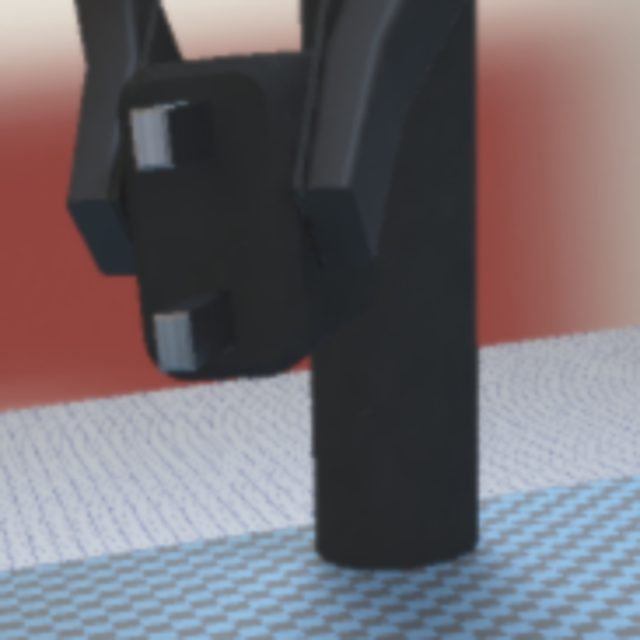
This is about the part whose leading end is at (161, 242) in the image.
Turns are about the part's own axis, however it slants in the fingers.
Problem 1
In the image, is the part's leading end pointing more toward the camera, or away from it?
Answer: Toward

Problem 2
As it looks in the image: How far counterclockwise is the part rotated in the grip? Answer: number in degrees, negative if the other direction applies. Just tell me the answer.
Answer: +2
